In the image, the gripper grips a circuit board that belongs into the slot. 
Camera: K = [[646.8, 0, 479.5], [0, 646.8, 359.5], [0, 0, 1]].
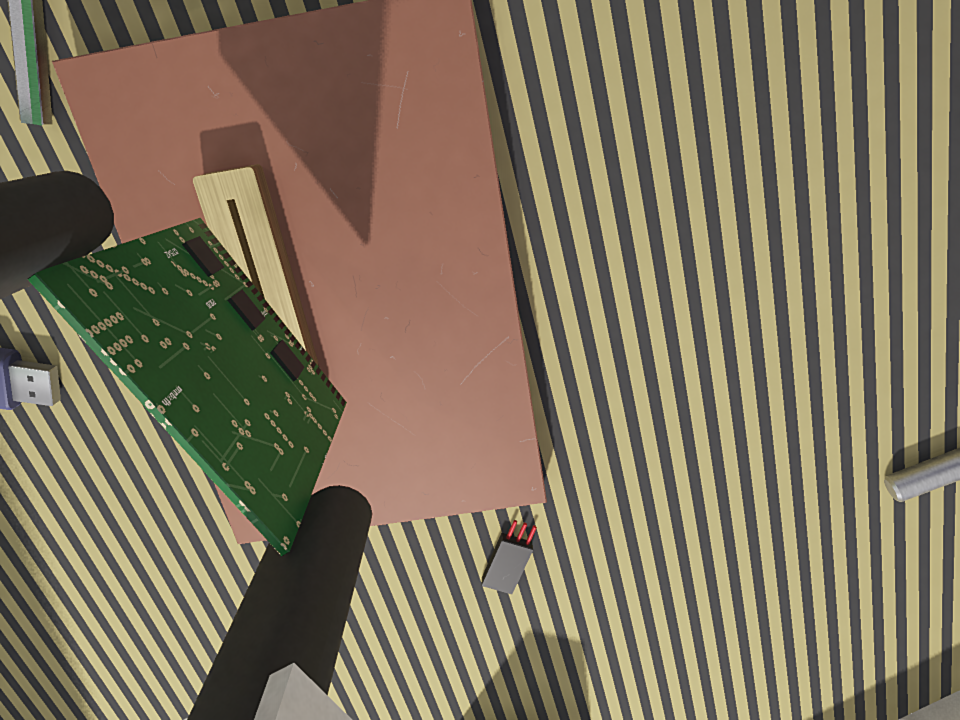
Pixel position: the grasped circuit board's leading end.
[275, 316]
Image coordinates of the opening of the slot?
[262, 304]
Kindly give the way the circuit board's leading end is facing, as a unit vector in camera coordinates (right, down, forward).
[-0.04, -0.33, 0.94]
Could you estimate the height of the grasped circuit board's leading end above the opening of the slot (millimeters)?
17.2
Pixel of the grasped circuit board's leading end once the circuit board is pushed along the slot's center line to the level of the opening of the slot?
[294, 295]
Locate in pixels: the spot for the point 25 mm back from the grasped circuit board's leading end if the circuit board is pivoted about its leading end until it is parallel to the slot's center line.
[239, 356]
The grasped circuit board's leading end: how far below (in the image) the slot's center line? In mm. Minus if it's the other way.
-2.5
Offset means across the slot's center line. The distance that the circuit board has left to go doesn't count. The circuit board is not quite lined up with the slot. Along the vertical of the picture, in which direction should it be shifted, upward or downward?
Downward
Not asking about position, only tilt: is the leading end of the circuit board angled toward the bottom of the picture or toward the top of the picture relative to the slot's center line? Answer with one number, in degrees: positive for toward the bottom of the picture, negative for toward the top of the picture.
3.7
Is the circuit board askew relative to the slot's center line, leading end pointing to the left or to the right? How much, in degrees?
2.7 deg left
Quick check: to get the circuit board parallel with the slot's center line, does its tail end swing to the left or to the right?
left
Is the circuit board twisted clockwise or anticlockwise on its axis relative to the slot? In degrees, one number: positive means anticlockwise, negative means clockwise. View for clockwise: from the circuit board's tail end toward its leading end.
23.5
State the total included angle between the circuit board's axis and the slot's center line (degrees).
4.6
